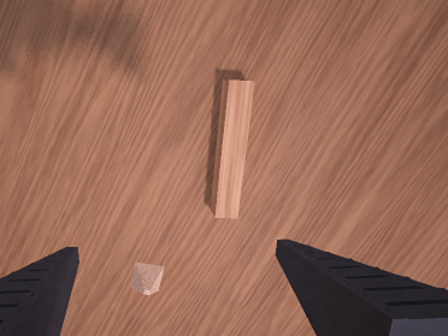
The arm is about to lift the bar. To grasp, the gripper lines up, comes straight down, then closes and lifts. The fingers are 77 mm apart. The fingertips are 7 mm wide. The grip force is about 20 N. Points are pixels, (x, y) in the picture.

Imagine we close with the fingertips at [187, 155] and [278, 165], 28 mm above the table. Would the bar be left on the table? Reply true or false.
true
